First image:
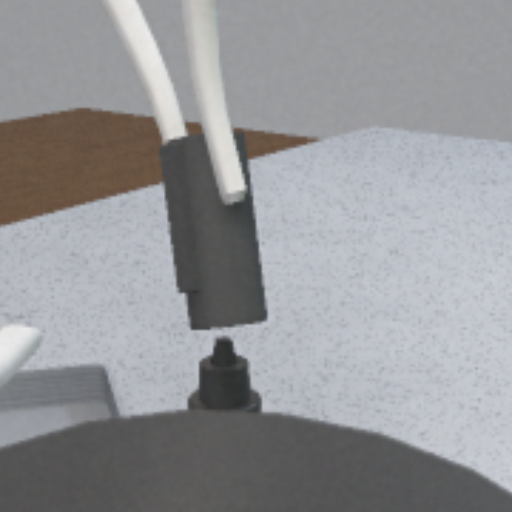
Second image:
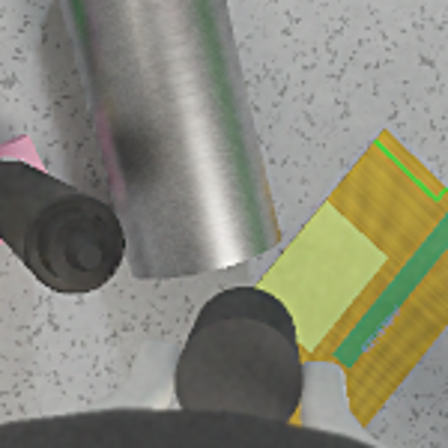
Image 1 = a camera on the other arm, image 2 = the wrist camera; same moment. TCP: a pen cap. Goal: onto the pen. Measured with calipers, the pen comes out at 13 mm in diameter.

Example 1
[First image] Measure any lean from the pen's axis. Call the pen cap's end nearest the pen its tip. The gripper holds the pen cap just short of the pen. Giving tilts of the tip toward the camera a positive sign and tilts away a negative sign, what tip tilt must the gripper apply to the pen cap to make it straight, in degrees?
-17°
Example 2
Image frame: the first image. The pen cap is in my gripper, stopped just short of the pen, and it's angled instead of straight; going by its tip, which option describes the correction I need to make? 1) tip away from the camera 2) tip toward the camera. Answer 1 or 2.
1
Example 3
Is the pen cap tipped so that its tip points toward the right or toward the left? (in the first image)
Its tip points toward the right.
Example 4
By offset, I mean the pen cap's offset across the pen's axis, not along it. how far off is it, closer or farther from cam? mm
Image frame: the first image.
closer, 25.6 mm
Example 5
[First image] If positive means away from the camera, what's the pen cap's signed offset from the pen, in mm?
-25.6 mm
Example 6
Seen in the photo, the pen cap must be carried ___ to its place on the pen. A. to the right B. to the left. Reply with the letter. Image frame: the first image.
B
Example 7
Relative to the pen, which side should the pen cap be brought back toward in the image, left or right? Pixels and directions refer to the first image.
Left
